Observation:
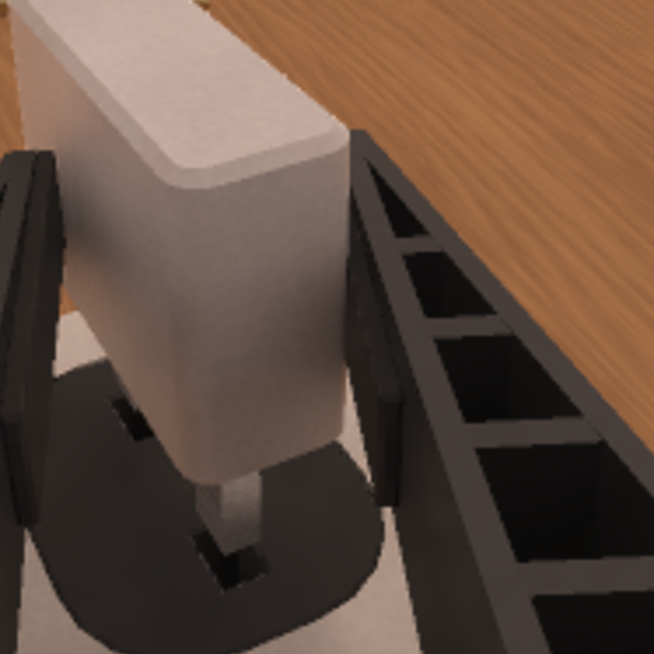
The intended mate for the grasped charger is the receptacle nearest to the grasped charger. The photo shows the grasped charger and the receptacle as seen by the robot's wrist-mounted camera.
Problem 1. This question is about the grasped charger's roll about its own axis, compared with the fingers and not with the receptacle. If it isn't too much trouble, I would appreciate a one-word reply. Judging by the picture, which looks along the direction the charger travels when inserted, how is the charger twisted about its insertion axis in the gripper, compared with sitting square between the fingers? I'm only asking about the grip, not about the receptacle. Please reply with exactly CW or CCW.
CCW

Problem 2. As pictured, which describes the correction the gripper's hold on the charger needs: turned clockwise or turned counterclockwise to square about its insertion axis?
It needs to be turned clockwise.

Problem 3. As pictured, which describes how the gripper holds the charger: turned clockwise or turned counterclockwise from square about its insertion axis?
It's held turned counterclockwise from square.
